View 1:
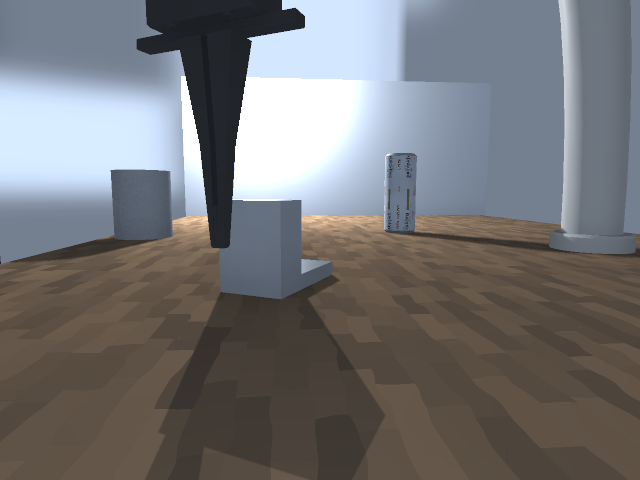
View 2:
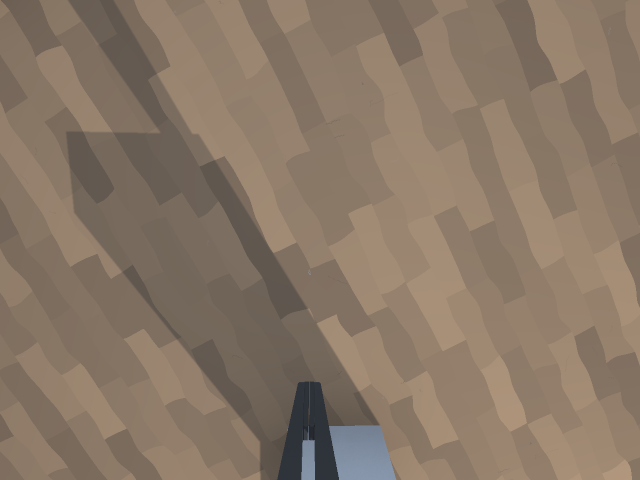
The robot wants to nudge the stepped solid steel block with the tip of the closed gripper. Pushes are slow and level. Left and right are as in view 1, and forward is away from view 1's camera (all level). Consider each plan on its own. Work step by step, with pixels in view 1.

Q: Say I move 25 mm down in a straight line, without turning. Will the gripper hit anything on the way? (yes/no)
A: Path of the gripper's tip: (220, 247) to (221, 292)
Height above the table: 40 mm to 14 mm
Nothing is in the way.
Answer: no

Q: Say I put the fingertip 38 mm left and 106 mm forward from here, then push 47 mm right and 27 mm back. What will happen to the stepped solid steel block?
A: Center of mass: (269, 253)
Path: (205, 230) to (258, 233)
The line of the push goes through the center of mass.
That leaves almost no lever to turn it.
Answer: It slides along with almost no turn.
